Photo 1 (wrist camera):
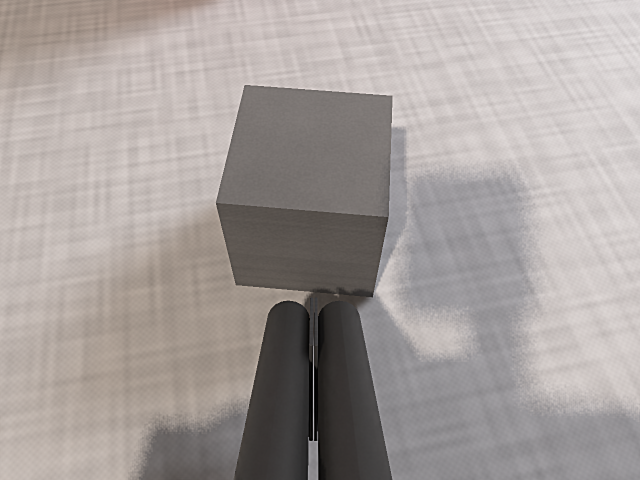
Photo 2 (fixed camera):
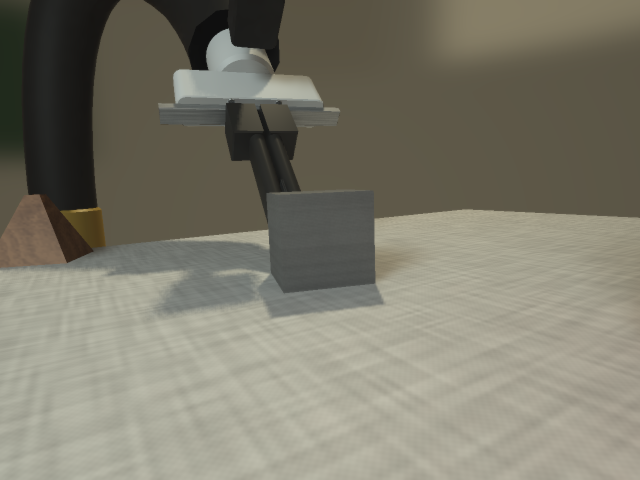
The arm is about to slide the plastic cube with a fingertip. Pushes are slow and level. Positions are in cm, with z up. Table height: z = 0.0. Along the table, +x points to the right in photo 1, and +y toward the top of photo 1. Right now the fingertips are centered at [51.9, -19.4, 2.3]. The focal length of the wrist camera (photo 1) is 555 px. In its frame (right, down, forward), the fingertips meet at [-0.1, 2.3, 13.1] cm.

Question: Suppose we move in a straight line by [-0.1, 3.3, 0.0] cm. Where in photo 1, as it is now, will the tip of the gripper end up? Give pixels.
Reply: [311, 223]

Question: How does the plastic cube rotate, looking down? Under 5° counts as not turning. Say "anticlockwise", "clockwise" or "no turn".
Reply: no turn

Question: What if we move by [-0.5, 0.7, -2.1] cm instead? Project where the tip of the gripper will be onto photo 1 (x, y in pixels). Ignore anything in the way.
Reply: [296, 344]

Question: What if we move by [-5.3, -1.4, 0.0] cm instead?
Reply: [72, 395]
